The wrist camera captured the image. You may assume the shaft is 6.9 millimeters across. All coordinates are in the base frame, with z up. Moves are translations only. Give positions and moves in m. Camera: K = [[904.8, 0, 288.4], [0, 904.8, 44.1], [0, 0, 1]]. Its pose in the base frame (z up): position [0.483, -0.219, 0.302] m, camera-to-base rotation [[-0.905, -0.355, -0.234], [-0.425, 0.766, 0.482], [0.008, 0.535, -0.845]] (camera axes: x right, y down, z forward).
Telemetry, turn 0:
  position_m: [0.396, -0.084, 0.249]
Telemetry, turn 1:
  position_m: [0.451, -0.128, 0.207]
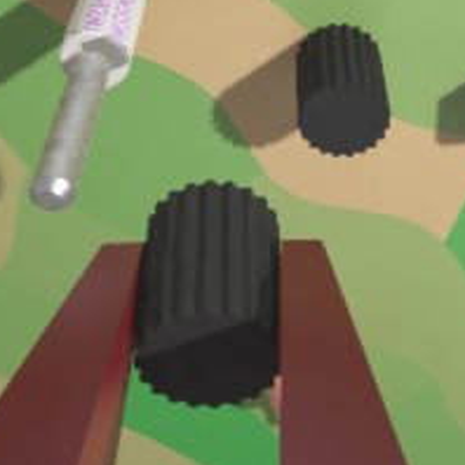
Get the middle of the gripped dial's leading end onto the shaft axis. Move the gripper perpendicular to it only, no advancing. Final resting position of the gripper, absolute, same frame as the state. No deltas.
[0.475, -0.122, 0.207]
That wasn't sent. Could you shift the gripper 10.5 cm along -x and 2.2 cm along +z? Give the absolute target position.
[0.346, -0.128, 0.229]
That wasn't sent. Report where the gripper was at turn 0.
[0.396, -0.084, 0.249]
